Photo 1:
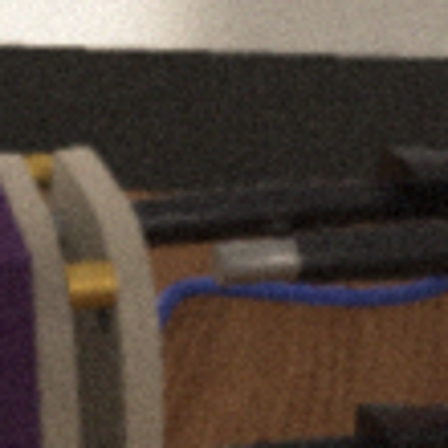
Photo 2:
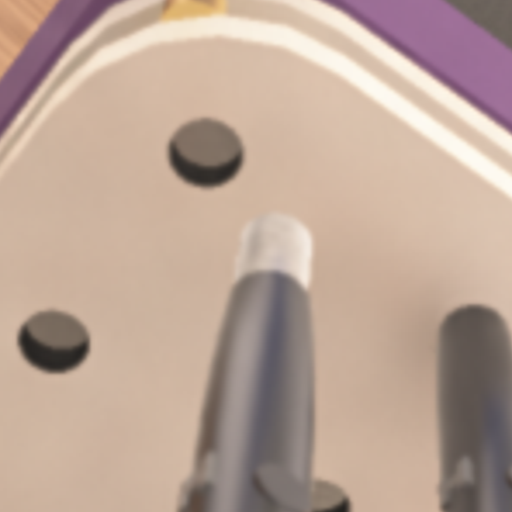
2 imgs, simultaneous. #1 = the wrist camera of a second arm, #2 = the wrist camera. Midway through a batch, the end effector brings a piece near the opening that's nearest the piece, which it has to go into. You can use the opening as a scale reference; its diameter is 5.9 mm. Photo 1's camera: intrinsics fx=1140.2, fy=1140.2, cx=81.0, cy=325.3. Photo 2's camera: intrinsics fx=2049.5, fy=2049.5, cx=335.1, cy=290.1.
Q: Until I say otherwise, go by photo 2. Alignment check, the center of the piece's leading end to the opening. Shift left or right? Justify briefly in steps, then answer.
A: Leading end at (275, 243), opening at (206, 153)
Gap along the axis ≈ 11.3 mm
Pushed straight in, it lands at (279, 178)
Its miss has a component of 75.3 px right
Scale that way ≈ 12.95 px/mm
Offset = 75.3 / 12.95 = 5.8 mm
Answer: left
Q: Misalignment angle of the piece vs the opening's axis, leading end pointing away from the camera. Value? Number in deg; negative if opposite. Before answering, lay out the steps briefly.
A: If it were straight, the piece would be seen about 27° from end-on
It's seen about 28° from end-on
Its rear end leans 28 - 27 = 1° farther from the camera, so its leading end points closer to the camera
Answer: -1
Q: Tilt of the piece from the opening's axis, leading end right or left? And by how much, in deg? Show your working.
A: Leading end at (275, 243)
30 mm back along its center line: (251, 476)
If it were straight, that would be at (263, 469)
The difference has a component of 10.3 px left
At about 16.72 px/mm, that's 10.3 / 16.72 = 0.6 mm
Its rear end leans asin(0.6 / 30) = 1° that way, so its leading end points right
Answer: right, 1°
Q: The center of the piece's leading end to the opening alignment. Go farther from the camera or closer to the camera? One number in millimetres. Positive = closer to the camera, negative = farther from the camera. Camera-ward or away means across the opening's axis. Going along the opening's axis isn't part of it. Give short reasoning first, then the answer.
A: Photo 2: leading end at (275, 243), opening at (206, 153)
Photo 1: leading end at (217, 265), opening at (137, 307)
Let g be the gap along the axis, d the offset away from photo 2's camera, and s the offset to the right in photo 2
s ≈ 5.8 mm
In photo 2 it looks 5.8 mm out along the axis: 0.41 g + 0.91 d - 0.04 s = 5.8
In photo 1 it looks 10.1 mm out along the axis: 0.98 g - 0.17 d - 0.11 s = 10.1
Solving: g = 11.2 mm, d = 1.6 mm
Answer: 1.6
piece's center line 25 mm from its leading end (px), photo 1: (410, 251)
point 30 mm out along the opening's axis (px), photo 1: (381, 281)
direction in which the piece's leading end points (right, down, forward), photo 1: [-0.98, 0.08, -0.17]
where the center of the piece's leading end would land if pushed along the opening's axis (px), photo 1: (126, 275)
